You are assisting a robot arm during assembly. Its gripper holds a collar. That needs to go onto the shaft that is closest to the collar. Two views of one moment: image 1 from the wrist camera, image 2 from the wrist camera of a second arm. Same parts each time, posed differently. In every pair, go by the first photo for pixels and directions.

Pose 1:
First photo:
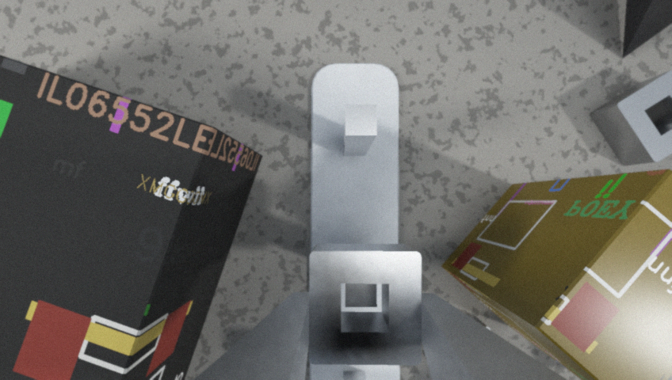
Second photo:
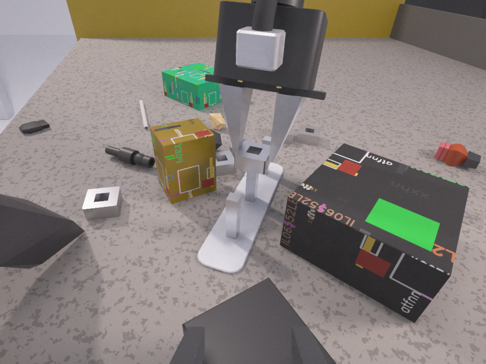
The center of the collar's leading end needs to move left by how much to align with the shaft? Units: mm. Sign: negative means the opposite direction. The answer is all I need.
0.0

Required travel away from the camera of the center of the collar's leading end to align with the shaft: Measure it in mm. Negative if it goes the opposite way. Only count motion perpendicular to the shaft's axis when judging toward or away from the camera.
0.0

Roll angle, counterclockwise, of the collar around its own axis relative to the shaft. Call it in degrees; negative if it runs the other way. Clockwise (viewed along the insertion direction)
0

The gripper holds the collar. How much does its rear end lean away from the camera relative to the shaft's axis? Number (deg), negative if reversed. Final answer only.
0

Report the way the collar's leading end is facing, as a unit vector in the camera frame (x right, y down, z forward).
[0.01, 0.04, 1.00]

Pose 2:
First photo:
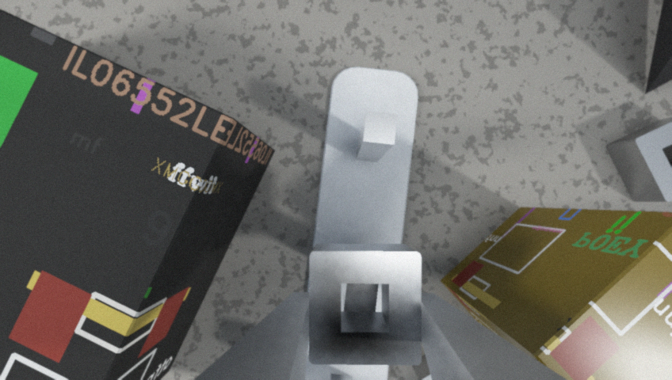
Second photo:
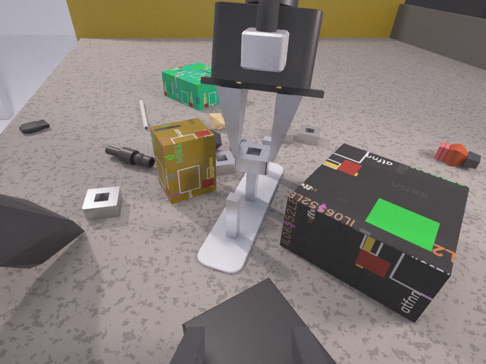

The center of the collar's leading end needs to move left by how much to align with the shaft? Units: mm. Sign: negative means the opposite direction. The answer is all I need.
+0.5

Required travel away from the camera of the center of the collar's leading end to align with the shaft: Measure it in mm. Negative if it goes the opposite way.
+2.1

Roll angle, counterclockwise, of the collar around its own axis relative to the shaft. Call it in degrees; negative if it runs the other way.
+6

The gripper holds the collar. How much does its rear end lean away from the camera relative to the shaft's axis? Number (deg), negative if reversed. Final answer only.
0

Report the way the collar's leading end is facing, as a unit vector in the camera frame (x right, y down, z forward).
[0.01, 0.04, 1.00]

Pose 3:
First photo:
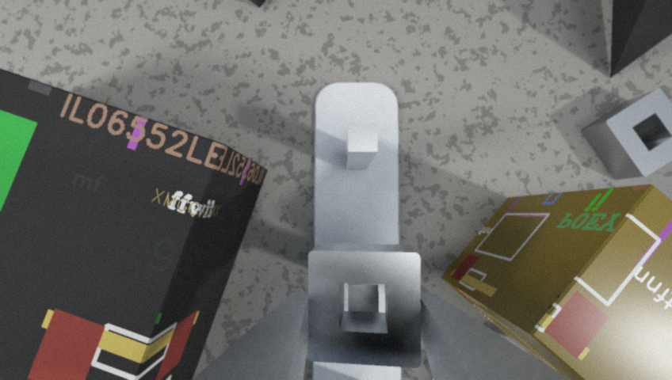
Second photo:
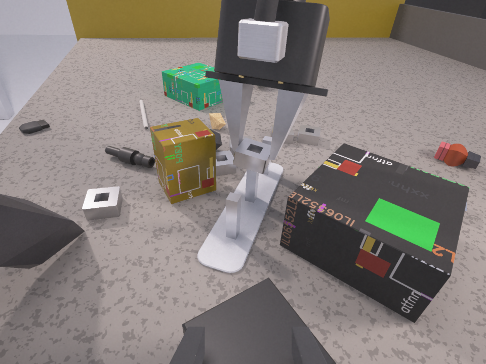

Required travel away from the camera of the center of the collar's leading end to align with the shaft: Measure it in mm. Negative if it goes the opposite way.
+4.1

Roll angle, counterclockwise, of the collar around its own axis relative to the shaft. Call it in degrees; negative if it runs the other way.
0

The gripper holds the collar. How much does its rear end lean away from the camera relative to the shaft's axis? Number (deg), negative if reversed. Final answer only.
+1

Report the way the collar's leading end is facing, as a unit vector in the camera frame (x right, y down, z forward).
[0.11, 0.03, 0.99]

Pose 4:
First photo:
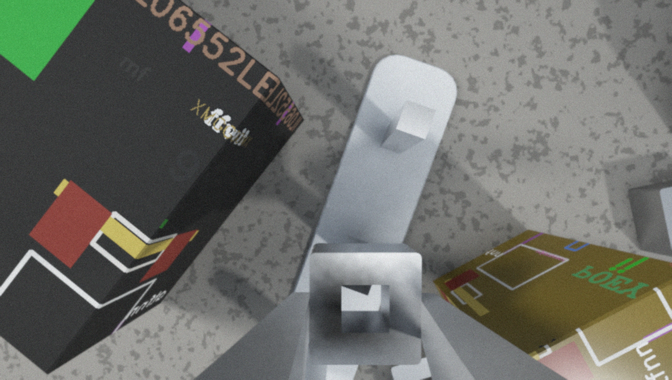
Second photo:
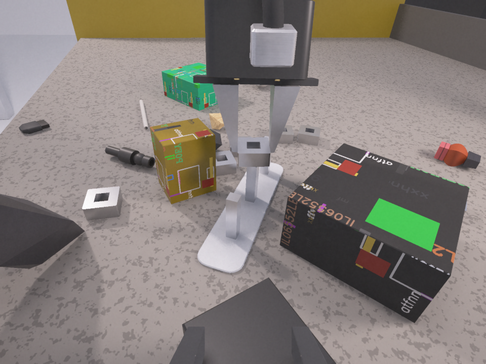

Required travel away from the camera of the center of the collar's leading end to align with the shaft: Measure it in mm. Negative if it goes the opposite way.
-3.4

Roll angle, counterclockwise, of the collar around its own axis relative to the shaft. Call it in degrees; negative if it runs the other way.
+20

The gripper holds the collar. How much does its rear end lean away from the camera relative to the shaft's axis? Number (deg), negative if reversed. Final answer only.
0

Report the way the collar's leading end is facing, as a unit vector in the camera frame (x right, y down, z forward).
[-0.01, 0.00, 1.00]
